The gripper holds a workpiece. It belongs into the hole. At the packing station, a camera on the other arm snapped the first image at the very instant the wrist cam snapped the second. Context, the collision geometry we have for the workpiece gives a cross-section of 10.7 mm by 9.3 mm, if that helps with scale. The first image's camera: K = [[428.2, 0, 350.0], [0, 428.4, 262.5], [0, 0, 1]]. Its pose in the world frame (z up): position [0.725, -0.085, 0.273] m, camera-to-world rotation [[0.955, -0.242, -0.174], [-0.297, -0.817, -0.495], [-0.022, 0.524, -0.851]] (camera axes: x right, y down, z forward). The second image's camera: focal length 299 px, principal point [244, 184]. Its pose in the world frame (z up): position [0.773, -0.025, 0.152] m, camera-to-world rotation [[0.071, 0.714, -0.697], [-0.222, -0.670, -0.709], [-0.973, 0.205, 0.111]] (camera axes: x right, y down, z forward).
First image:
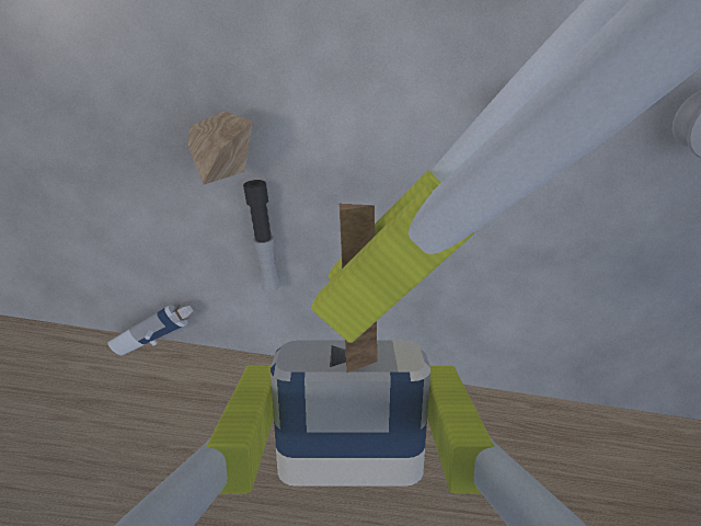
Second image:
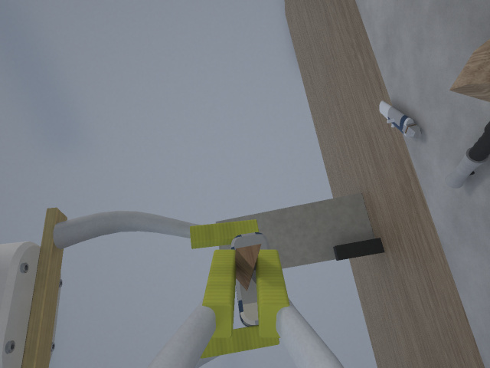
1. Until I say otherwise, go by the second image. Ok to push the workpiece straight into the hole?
Not yet. Tilt the workpiece's rear end 2° toward the bottom of the picture, pivoting on its tip. Roll it 2° clockwise, as seen from its rear end. Shift the workpiece 0.50 cm to the right and 0.51 cm toward the top of the picture. Then push it straight in.
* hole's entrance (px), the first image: [342, 355]
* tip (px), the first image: [356, 362]
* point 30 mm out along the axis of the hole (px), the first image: [341, 264]
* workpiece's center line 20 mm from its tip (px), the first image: [354, 300]
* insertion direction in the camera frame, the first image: [0.00, 0.94, 0.33]
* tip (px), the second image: [244, 279]
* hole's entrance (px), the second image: [253, 270]
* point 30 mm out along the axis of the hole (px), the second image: [256, 256]
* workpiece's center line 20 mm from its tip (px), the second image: [246, 270]
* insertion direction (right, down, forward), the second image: [-0.02, 0.46, 0.89]
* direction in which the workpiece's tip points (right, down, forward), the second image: [-0.05, 0.50, 0.87]
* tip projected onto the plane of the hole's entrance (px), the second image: [244, 279]
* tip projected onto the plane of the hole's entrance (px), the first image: [356, 366]
